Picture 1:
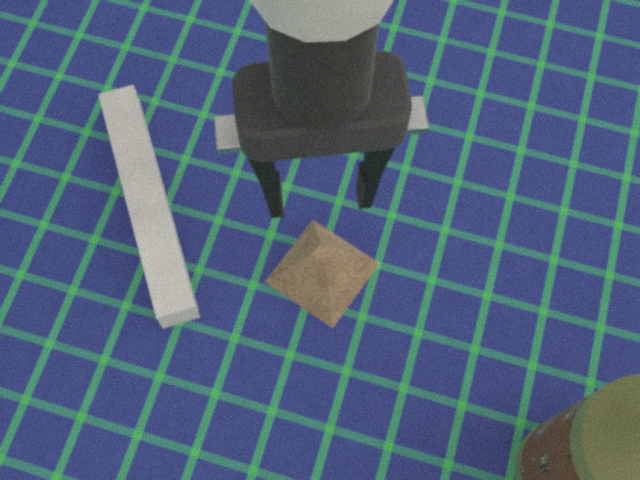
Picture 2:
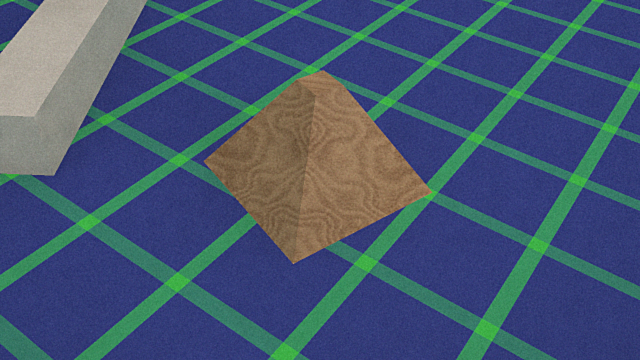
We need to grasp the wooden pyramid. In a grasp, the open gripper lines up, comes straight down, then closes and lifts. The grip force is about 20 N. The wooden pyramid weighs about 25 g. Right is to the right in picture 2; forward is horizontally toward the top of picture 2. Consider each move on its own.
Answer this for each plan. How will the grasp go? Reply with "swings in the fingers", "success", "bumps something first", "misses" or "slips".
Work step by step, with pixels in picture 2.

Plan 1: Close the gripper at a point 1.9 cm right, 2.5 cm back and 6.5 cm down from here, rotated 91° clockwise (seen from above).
Open fingertips: (380, 241) and (400, 152)
Their height above the table: -0.3 cm
Way in: a finger hits the table at (360, 233).
Answer: bumps something first

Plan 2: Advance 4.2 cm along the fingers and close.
Open fingertips: (270, 80) and (400, 100)
Their height above the table: 2.0 cm
Way in: clear.
The fingers overlap it by 0.6 cm from their tips.
They meet a corner or a slope.
That's too steep for friction to hold.
Answer: slips
